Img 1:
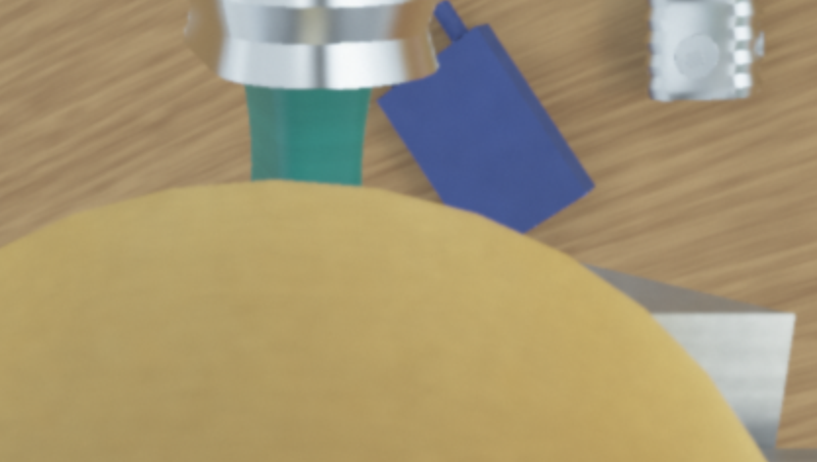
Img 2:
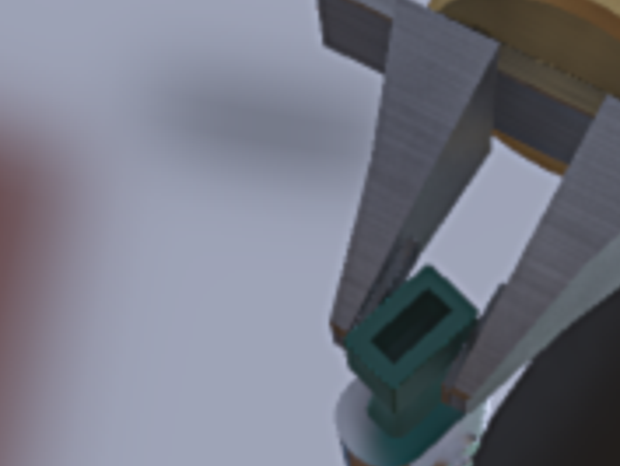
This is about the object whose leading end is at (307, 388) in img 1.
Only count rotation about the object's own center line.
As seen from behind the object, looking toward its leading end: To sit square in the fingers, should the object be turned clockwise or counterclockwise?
Clockwise
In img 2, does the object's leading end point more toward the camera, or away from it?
Toward
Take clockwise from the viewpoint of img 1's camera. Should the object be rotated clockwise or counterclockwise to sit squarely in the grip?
Clockwise
